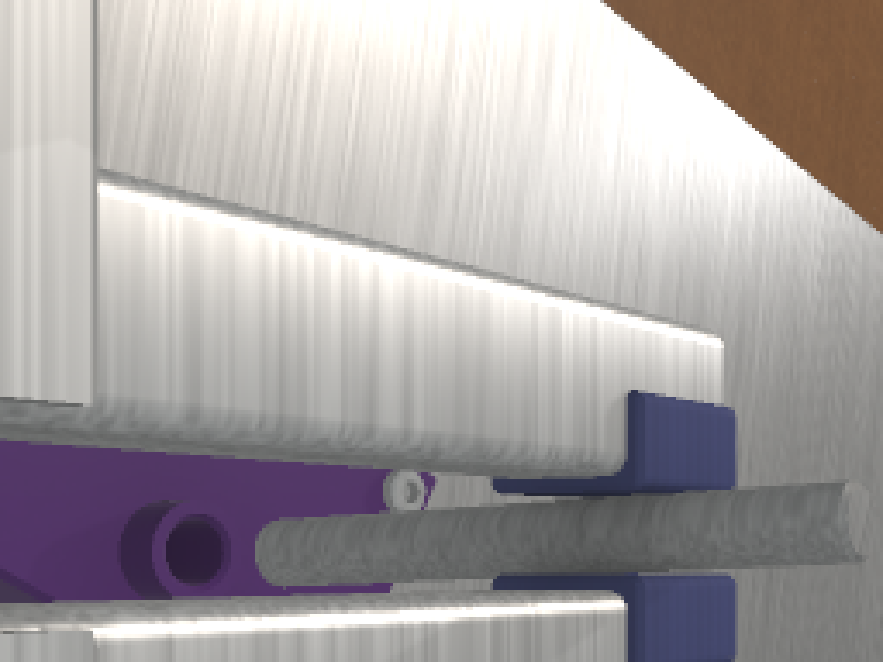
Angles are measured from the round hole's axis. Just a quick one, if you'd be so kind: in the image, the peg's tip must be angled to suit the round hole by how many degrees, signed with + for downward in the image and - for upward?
-2°
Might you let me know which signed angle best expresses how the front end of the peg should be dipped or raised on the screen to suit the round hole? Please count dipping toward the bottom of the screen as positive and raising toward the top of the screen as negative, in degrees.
-2°
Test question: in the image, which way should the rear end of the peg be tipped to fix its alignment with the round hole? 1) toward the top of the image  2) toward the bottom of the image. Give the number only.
2
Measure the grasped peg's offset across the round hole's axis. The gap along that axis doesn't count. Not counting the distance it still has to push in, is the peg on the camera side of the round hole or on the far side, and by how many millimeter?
On the camera side, 3.4 mm.
